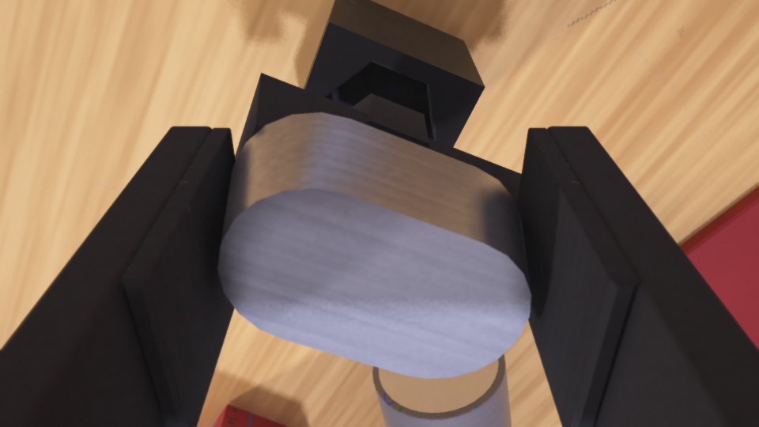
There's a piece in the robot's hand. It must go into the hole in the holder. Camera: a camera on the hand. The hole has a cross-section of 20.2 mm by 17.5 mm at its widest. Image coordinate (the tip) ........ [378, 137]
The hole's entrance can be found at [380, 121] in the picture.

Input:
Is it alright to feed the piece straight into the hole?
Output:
Yes. It's lined up and straight, so slide it straight in.
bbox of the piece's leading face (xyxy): [338, 98, 417, 173]
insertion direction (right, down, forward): [0.00, -0.53, 0.85]
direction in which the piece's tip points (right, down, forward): [0.00, -0.53, 0.85]
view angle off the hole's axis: 22.9°
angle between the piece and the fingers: 0.2°
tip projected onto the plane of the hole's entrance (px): [378, 125]
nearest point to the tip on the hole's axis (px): [380, 133]
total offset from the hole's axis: 0.7 mm
